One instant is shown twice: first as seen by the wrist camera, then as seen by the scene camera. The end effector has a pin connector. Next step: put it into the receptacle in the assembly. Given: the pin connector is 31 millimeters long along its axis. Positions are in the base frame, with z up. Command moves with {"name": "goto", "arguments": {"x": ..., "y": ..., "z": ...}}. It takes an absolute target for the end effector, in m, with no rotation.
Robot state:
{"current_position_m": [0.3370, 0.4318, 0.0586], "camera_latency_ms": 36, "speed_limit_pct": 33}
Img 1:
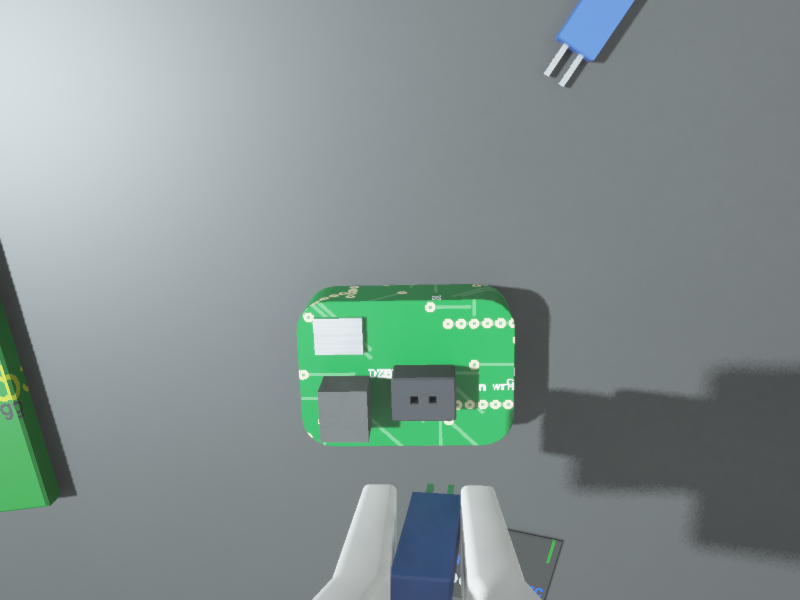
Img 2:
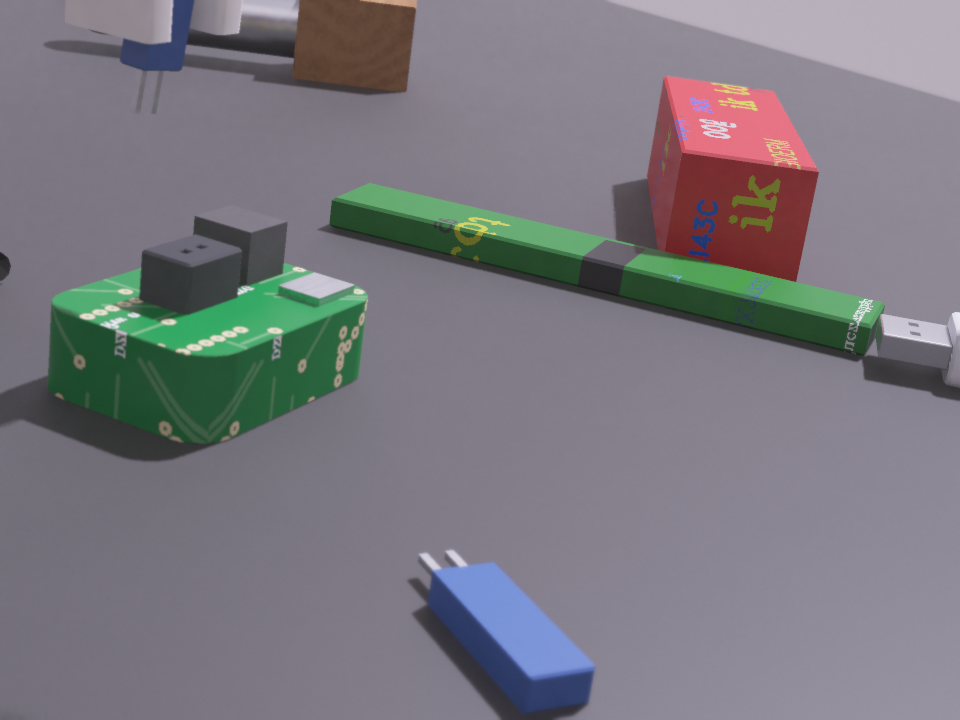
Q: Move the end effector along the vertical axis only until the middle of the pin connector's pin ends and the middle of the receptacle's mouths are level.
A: {"name": "goto", "arguments": {"x": 0.3370, "y": 0.4318, "z": 0.0403}}
